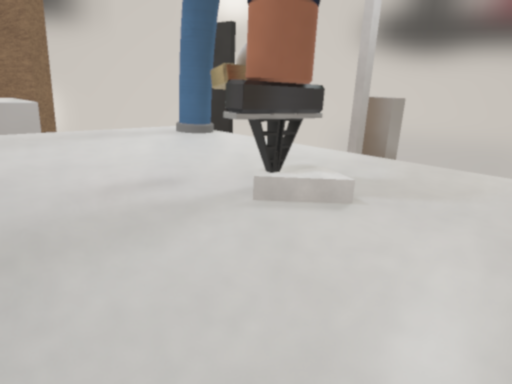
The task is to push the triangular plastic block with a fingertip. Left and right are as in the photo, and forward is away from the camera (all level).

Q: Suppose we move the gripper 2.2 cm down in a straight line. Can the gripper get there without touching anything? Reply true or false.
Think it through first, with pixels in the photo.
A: Path of the gripper's tip: (273, 171) to (271, 189)
Height above the table: 1.4 cm to -0.8 cm
After 1.5 cm, a finger hits the table at (271, 182).
Answer: false
